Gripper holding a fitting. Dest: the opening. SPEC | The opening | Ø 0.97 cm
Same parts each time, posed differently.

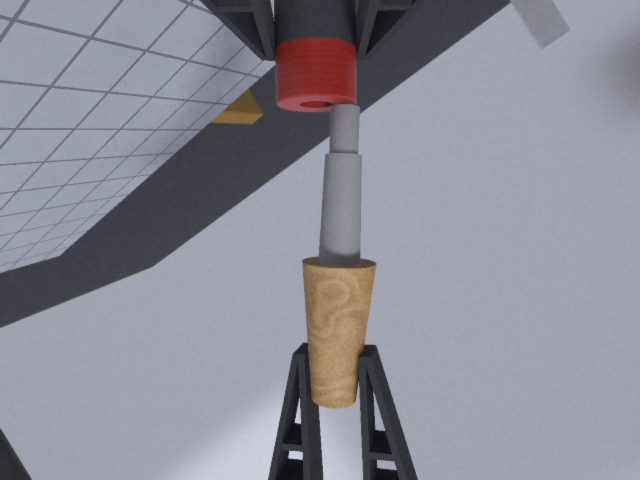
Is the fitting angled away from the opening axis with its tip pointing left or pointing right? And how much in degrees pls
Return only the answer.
right, 3°
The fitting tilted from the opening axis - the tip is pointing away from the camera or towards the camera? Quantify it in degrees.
towards, 1°
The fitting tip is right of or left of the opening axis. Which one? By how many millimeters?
right, 8 mm
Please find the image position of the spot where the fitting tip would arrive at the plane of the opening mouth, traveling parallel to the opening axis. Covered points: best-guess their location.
[345, 103]
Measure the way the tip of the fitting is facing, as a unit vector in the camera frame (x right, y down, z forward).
[0.04, -0.99, -0.12]

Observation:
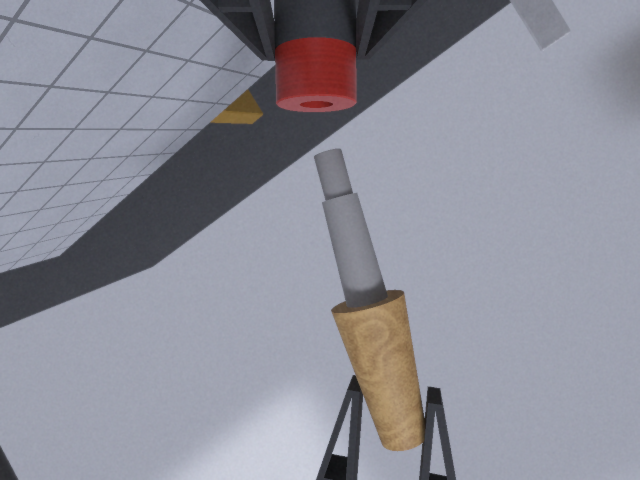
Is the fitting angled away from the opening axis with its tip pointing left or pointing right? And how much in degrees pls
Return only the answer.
left, 14°
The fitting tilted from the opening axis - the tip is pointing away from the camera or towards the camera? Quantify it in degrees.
away, 4°
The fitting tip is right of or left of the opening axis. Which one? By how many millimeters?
right, 3 mm
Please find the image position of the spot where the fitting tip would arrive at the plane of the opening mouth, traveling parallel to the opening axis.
[326, 105]
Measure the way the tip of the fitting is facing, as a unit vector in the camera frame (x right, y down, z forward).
[-0.26, -0.96, -0.03]
